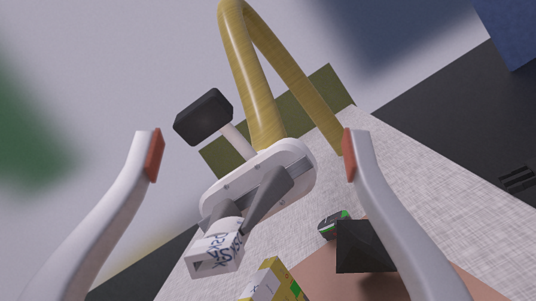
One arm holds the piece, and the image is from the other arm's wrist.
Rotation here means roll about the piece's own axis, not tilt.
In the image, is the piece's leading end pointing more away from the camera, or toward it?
toward
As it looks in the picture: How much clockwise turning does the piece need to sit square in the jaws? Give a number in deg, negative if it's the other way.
-18.2
